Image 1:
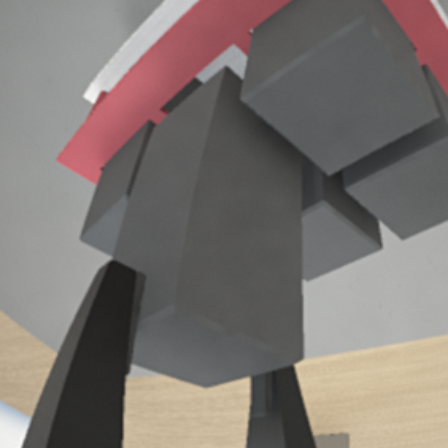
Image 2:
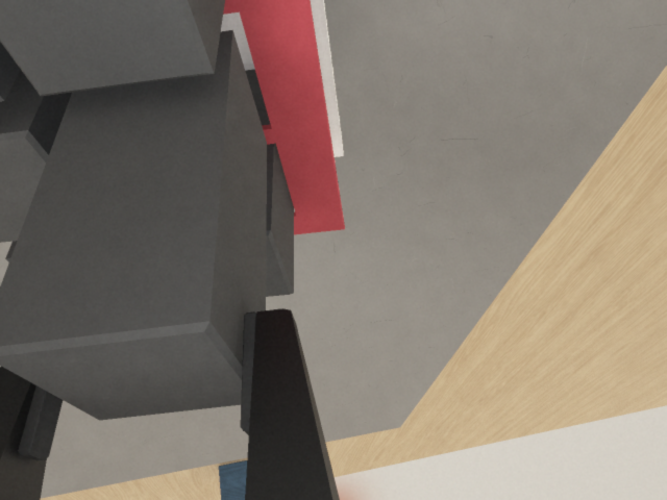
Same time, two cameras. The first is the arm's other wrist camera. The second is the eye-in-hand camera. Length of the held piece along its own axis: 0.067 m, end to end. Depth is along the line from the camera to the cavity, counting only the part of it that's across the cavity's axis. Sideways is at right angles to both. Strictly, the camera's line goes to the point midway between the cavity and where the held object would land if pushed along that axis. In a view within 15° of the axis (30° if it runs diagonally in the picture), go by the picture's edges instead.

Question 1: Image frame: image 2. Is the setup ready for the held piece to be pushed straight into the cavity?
Not yet. Move the held piece 0.5 mm right and 1.1 mm away from the camera. Then guide it straight in.
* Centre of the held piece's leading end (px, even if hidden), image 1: [227, 127]
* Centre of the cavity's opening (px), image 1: [233, 110]
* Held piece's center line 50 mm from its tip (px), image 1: [201, 283]
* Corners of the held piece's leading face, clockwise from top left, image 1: [159, 125], [226, 67], [298, 131], [228, 177]
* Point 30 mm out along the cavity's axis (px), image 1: [221, 186]
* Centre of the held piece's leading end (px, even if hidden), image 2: [186, 99]
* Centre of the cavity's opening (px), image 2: [192, 85]
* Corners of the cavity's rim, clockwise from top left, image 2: [94, 32], [239, 12], [271, 128], [155, 143]
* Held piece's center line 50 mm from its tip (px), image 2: [157, 288]
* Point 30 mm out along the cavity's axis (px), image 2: [174, 178]
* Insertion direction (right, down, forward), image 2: [-0.04, -0.82, 0.57]
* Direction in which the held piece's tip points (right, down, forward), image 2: [-0.07, -0.82, 0.57]
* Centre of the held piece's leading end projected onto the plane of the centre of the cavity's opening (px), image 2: [190, 81]
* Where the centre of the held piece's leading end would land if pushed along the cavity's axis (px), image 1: [230, 112]
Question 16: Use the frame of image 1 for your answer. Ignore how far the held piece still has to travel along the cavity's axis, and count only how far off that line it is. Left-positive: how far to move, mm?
-0.8 mm
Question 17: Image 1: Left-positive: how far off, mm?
0.8 mm
